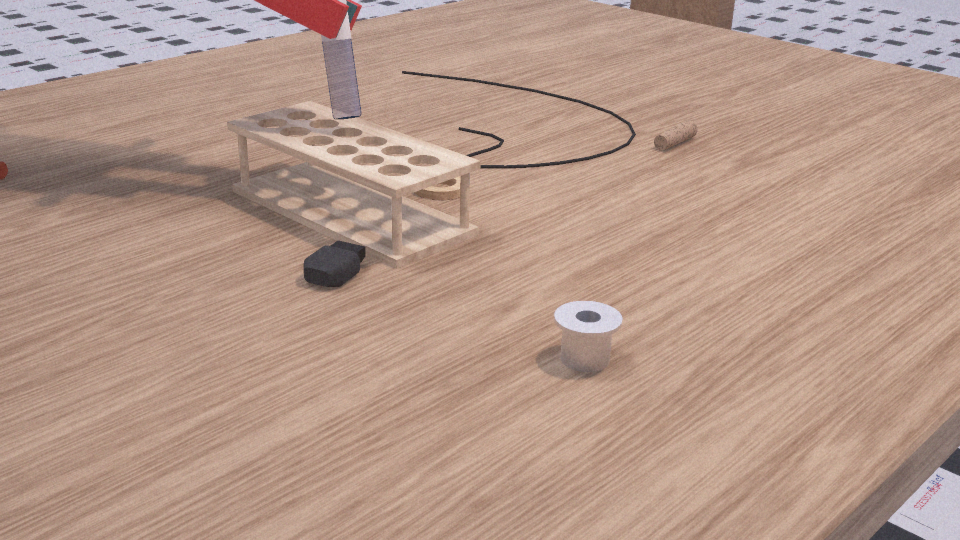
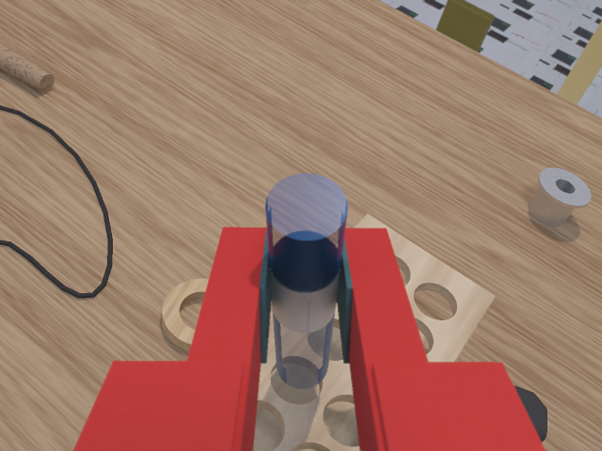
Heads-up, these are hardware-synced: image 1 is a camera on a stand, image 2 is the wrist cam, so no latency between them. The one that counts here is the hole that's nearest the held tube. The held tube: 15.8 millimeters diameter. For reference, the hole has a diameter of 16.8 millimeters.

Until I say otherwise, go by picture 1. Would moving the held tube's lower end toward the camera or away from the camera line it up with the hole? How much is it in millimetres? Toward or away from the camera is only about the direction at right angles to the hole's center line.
Away, 0.1 mm
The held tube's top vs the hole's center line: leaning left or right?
Left
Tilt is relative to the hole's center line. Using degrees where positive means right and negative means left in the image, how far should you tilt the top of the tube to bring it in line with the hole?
6°
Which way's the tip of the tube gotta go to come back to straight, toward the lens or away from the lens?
Away
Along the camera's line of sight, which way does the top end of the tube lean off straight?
Away from the camera
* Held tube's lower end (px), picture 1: (347, 117)
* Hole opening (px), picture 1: (347, 132)
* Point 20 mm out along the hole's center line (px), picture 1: (346, 97)
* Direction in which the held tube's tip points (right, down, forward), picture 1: [0.11, 0.97, 0.24]
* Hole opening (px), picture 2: (296, 379)
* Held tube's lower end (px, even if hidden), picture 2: (302, 364)
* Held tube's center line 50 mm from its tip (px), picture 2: (304, 287)
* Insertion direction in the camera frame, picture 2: [-0.20, 0.66, 0.72]
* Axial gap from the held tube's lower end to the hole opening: 8.5 mm
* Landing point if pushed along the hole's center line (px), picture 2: (296, 378)
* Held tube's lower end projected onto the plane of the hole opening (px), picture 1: (348, 132)
